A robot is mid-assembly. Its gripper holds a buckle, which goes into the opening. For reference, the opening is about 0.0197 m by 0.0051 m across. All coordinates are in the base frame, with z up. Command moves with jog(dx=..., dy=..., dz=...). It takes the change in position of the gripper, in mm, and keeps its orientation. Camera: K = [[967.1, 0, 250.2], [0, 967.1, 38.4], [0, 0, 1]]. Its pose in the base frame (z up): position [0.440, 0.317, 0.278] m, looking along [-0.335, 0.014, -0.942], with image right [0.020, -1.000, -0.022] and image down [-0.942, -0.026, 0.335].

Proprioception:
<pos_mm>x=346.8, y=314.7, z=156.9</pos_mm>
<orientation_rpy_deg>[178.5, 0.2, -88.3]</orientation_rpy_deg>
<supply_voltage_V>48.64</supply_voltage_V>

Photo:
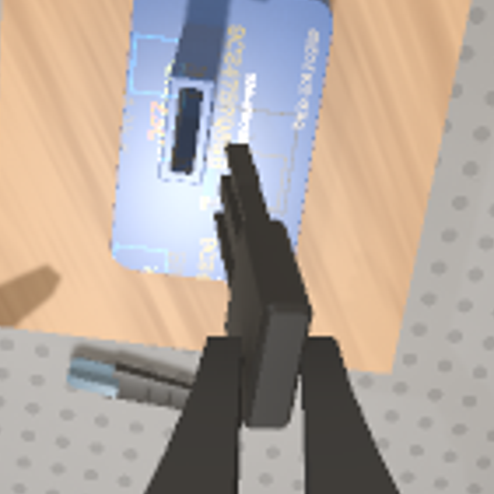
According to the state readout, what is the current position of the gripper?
x=346.8, y=314.7, z=156.9
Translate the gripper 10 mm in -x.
jog(dx=-10.0, dy=0.0, dz=0.0)
